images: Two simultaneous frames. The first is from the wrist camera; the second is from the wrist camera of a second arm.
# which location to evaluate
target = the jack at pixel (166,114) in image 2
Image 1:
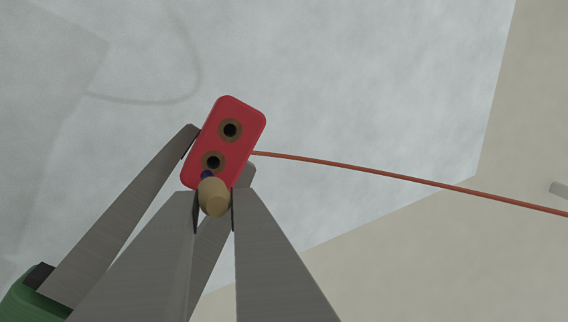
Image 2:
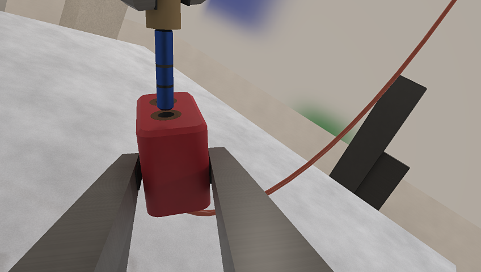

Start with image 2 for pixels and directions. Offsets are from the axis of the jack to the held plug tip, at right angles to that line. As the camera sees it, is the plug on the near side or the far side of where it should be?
the near side
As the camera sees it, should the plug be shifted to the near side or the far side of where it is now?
the far side
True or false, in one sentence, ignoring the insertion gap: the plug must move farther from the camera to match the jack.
True, it must move farther from the camera.
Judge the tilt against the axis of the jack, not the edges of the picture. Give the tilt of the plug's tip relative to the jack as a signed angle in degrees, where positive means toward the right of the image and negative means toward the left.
-4°
